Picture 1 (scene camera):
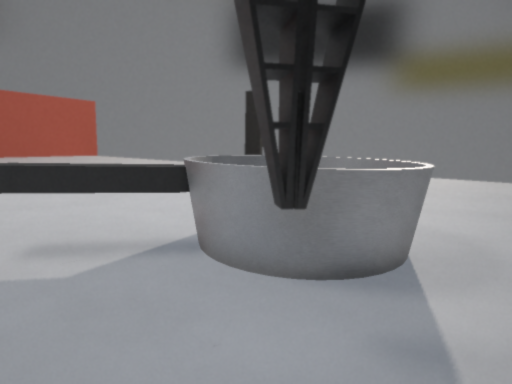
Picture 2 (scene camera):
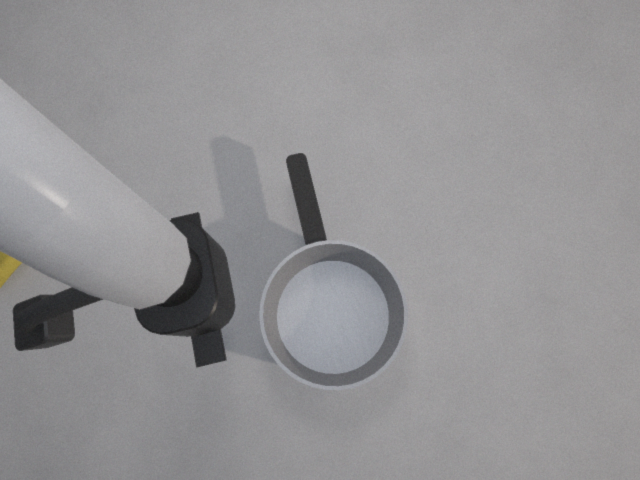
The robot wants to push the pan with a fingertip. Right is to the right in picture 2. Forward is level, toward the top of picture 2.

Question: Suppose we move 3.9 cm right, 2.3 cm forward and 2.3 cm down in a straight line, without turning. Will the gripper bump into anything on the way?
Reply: Yes.
